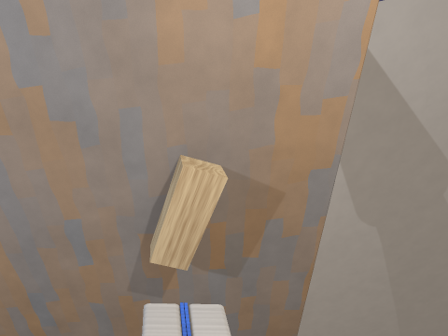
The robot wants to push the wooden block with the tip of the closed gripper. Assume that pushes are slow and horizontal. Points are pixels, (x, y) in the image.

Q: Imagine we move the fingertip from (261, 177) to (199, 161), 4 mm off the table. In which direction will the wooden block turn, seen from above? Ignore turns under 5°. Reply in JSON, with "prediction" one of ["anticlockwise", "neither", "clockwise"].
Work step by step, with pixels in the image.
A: In the image, it goes mostly left.
The center of mass is at (183, 216). Projected to the push's height, it's at (183, 210).
The push's line passes above the center of mass.
Pushing left, above the center of mass, turns it counterclockwise.
Answer: {"prediction": "anticlockwise"}
